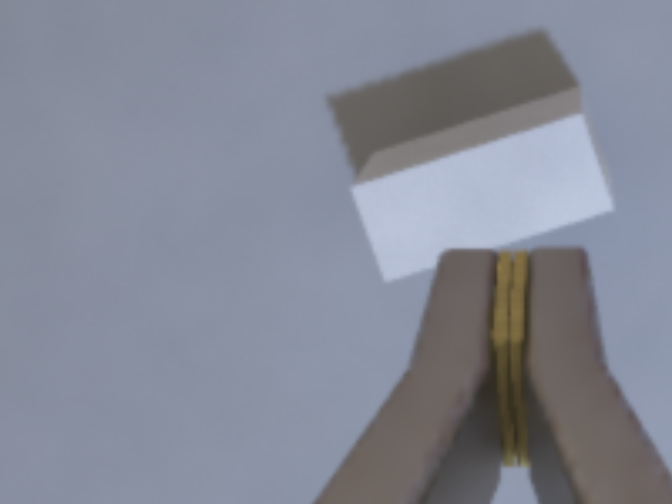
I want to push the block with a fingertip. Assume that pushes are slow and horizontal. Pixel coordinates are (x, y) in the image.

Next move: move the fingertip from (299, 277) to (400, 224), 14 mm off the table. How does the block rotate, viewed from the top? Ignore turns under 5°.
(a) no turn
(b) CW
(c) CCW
a
